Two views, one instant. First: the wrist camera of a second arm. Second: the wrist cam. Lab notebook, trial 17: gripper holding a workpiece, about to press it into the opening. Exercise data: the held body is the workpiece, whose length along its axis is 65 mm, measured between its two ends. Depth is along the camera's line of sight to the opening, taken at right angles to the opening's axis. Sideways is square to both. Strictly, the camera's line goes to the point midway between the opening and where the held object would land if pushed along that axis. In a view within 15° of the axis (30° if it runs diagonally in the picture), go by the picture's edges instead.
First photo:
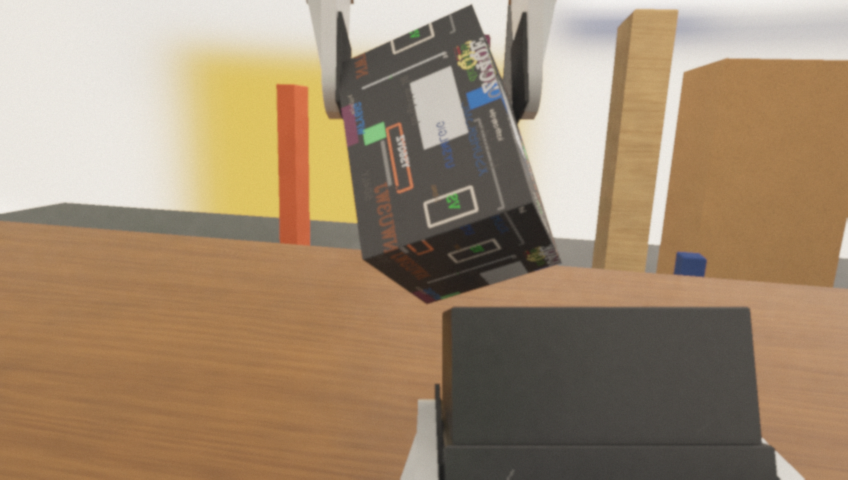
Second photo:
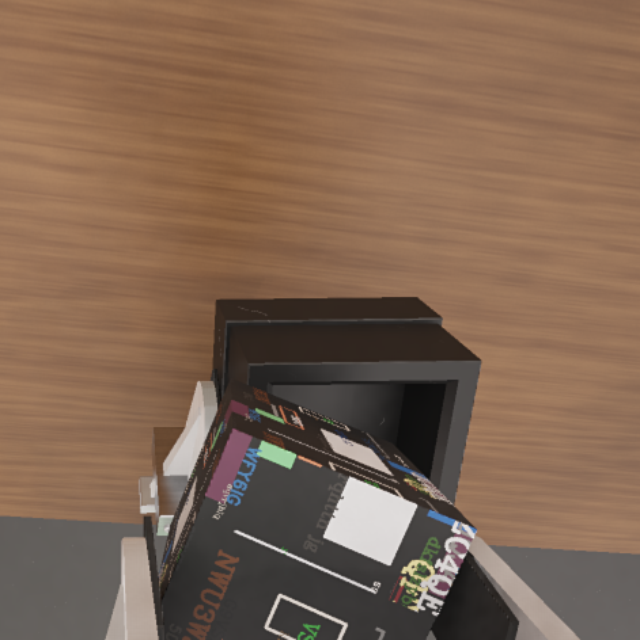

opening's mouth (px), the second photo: [352, 463]
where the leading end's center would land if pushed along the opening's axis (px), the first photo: [471, 309]
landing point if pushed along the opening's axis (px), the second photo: [267, 459]
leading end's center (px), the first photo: [471, 262]
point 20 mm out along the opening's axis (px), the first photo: [560, 234]
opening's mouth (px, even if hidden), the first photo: [562, 309]
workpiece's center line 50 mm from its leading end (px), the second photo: [295, 557]
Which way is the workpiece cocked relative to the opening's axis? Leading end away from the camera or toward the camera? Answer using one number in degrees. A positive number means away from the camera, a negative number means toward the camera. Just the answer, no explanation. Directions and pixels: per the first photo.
-16
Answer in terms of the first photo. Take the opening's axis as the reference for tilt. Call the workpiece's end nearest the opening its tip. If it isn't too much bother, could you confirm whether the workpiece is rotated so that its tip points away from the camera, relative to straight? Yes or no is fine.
No
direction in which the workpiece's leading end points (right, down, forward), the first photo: [0.17, 0.88, -0.44]
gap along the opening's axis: 13 mm
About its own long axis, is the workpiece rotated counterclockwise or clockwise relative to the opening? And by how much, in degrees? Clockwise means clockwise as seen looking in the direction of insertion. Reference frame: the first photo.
clockwise, 20 degrees
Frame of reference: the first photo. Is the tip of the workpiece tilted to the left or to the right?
The tip is tilted to the right.
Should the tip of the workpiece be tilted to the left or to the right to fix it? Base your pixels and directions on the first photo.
The tip should be tilted to the left.
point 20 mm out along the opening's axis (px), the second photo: [378, 506]
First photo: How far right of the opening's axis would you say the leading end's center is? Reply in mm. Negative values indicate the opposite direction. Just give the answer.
-24
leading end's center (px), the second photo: [277, 485]
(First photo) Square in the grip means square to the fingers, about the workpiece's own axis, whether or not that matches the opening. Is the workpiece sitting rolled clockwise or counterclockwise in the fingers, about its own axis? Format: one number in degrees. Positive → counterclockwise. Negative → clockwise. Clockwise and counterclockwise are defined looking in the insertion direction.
-22
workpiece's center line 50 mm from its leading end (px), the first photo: [436, 116]
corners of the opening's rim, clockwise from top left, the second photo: [274, 388], [450, 386], [424, 531], [262, 533]
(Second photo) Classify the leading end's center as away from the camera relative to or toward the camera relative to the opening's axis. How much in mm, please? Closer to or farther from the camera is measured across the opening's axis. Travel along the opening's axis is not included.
toward, 12 mm
